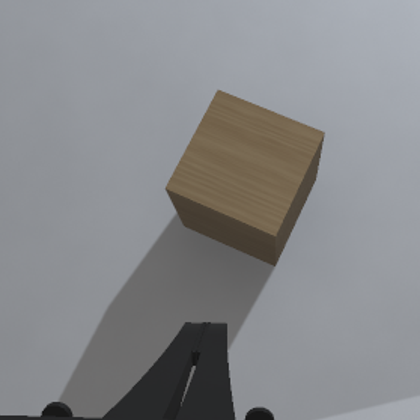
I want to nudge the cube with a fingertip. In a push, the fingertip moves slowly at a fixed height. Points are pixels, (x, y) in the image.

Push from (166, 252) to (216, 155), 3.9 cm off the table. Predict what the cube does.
It slides, and turns clockwise by about 20° (seen from above).
